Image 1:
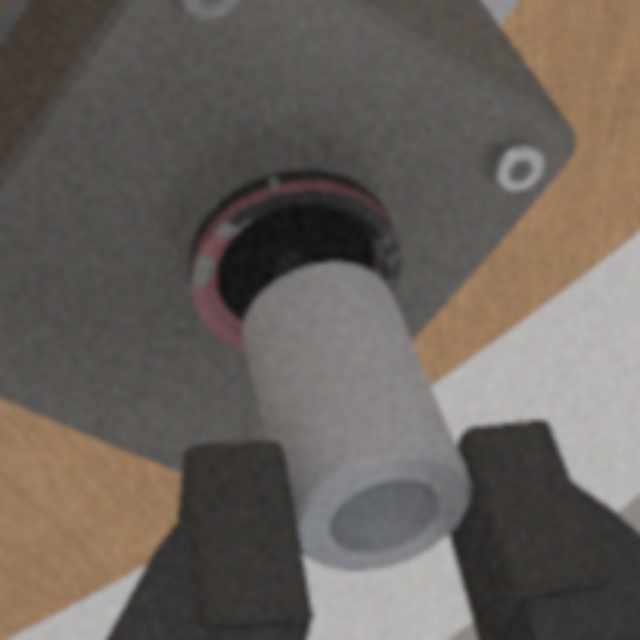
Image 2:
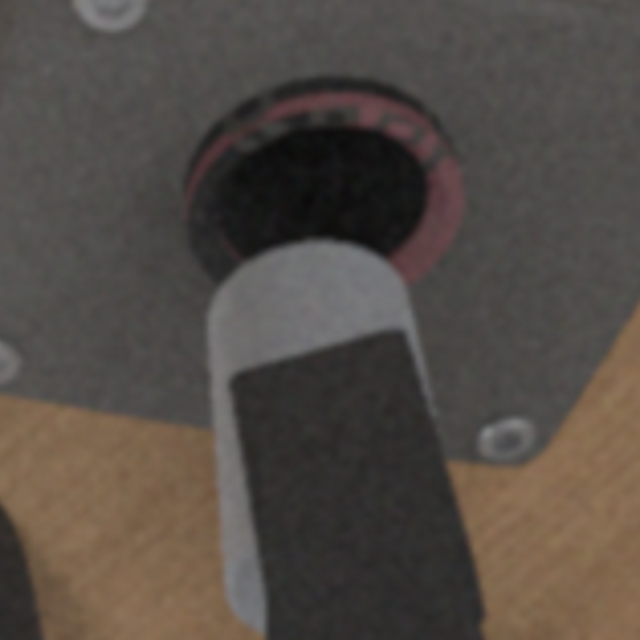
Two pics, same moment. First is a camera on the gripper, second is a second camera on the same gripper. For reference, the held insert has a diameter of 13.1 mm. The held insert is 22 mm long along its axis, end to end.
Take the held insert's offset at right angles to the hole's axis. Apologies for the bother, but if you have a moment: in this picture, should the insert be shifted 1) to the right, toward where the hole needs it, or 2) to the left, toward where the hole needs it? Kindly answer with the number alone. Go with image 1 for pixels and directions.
2
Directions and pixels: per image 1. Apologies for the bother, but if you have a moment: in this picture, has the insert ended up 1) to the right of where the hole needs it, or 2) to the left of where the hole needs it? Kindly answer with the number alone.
1
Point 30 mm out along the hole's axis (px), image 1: (361, 521)
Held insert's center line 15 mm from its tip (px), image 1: (361, 449)
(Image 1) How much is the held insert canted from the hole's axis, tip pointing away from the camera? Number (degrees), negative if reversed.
-2
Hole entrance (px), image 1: (298, 277)
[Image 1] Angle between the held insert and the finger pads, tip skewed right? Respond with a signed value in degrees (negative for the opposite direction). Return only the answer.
-3
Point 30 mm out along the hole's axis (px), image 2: (380, 565)
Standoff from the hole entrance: 0.0095 m
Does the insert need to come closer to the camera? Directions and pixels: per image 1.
No.
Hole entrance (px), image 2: (326, 216)
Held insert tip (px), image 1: (319, 324)
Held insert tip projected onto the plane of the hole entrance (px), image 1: (301, 258)
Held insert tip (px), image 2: (308, 319)
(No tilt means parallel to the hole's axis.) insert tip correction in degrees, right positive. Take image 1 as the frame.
2
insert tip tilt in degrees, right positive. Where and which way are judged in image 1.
-2
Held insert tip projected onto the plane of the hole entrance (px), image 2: (295, 223)
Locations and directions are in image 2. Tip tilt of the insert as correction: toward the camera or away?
As correction, the tip should be tilted 3° toward the camera.
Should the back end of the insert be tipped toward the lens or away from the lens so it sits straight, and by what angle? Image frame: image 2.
Away from the lens, 3°
